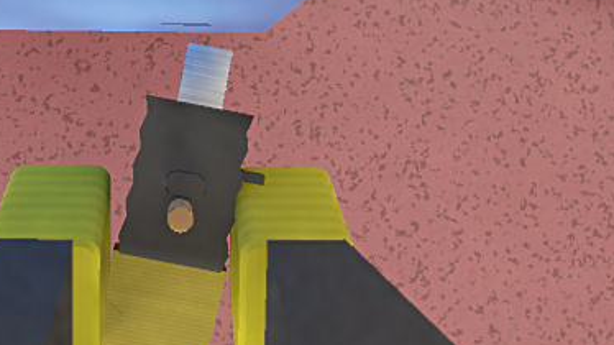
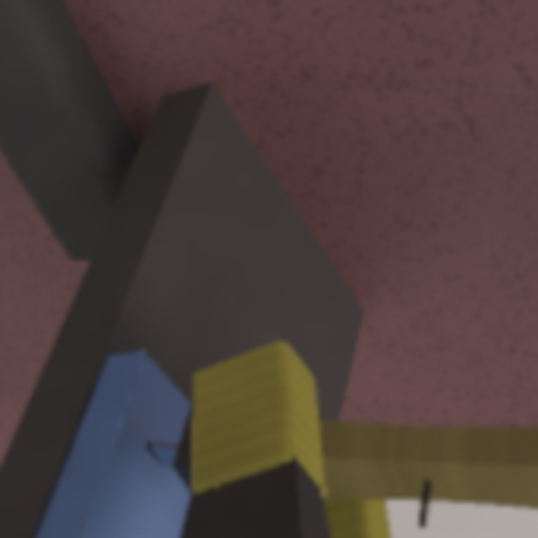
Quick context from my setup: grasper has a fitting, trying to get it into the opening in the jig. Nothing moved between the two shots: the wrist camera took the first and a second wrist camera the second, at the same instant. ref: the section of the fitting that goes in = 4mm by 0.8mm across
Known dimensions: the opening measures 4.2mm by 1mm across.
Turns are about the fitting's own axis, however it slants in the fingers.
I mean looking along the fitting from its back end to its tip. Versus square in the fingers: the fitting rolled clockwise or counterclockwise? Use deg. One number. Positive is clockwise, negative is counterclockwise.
0
